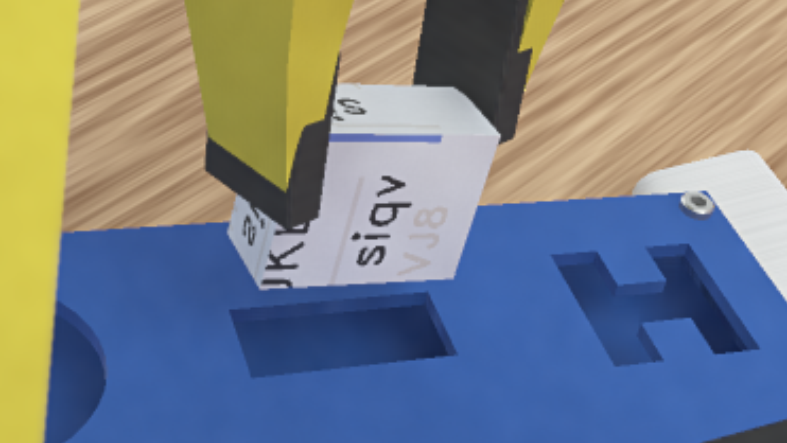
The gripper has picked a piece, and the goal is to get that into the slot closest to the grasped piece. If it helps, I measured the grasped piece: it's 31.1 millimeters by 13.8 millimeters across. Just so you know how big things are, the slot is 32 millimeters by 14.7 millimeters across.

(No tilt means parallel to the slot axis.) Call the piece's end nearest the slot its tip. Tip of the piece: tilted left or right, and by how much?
Left by 4°
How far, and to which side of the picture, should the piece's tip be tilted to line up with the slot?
4° to the right
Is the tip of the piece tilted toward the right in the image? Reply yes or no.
no
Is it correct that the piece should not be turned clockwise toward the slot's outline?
No
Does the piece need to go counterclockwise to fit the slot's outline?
No
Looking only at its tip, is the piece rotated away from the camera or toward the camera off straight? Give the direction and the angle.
Toward the camera, 7°
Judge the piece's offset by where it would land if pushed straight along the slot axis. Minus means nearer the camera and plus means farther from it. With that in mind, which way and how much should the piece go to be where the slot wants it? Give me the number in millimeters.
-2.8 mm
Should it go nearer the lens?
Yes
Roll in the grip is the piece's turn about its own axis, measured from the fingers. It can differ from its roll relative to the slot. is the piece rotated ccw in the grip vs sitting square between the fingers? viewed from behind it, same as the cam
no
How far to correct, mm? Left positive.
-2.5 mm
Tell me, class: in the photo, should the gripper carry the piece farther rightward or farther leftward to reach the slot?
It should carry it farther rightward.
